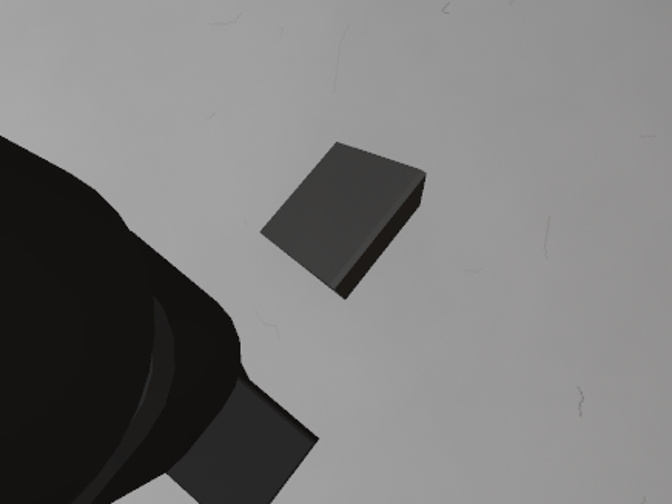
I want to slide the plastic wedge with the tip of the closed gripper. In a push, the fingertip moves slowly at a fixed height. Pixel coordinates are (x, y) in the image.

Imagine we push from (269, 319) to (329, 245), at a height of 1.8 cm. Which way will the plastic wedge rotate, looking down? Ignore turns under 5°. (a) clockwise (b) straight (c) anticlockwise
b

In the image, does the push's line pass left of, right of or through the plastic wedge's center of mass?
Through it

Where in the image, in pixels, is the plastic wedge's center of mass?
(350, 220)

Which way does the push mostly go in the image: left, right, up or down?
up
